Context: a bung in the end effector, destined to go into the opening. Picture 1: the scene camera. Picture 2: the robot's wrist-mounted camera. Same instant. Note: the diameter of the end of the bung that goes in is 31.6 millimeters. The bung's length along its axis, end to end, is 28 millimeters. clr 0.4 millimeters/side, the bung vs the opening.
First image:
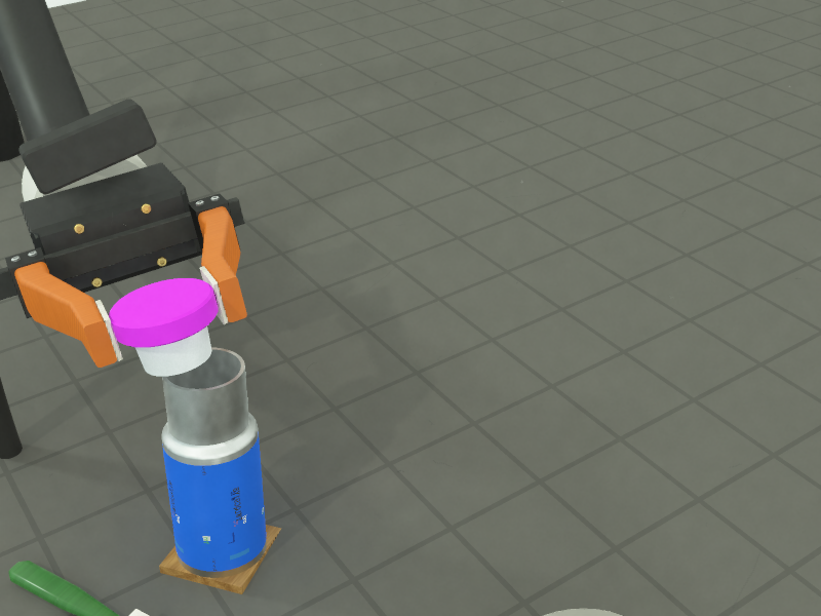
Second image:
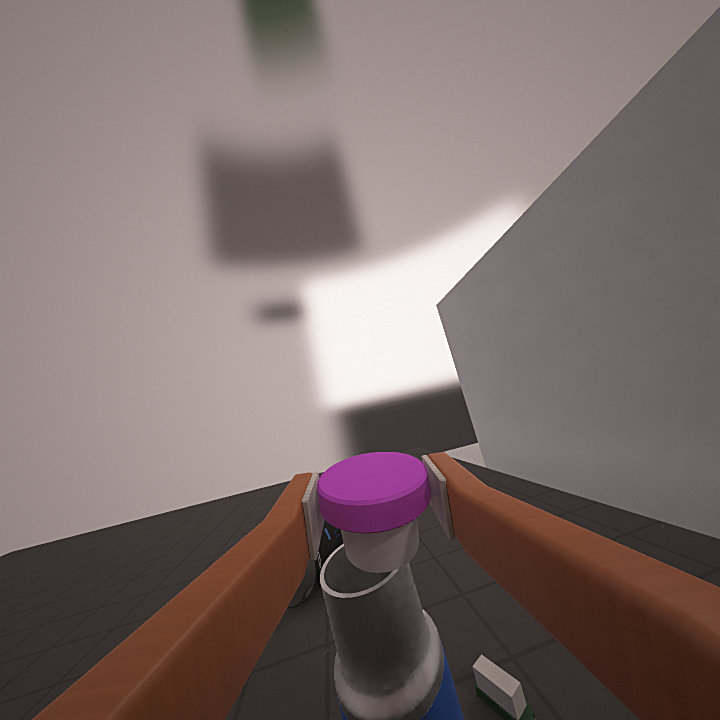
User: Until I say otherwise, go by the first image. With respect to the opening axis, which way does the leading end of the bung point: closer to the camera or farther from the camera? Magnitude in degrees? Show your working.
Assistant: Leading end at (178, 358)
20 mm back along its center line: (165, 317)
If it were straight, that would be at (173, 317)
The difference has a component of 1.7 px farther from the camera
At about 1.13 px/mm, that's 1.7 / 1.13 = 1.5 mm
Its rear end leans asin(1.5 / 20) = 4° that way, so its leading end points closer to the camera
So: Closer, 4 deg
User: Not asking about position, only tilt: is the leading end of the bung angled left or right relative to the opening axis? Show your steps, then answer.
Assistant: Leading end at (178, 358)
20 mm back along its center line: (165, 317)
If it were straight, that would be at (173, 317)
The difference has a component of 7.6 px left
At about 2.43 px/mm, that's 7.6 / 2.43 = 3.1 mm
Its rear end leans asin(3.1 / 20) = 9° that way, so its leading end points right
So: Right
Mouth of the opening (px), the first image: (203, 368)
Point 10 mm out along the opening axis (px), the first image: (201, 348)
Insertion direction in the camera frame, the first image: [-0.01, 0.88, 0.47]
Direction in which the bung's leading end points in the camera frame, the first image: [0.16, 0.88, 0.44]
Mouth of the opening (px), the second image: (362, 559)
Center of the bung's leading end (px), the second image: (381, 541)
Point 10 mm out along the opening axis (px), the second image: (355, 533)
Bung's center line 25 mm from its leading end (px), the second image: (372, 478)
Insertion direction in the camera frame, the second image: [0.28, 0.95, -0.14]
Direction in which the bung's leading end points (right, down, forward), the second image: [0.15, 0.99, -0.04]
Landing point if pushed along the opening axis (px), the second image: (386, 557)
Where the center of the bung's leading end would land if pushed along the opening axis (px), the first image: (179, 370)
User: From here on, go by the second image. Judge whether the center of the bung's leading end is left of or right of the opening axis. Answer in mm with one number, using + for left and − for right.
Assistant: -9.3
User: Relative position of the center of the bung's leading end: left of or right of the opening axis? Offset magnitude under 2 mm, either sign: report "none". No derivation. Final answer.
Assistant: Right
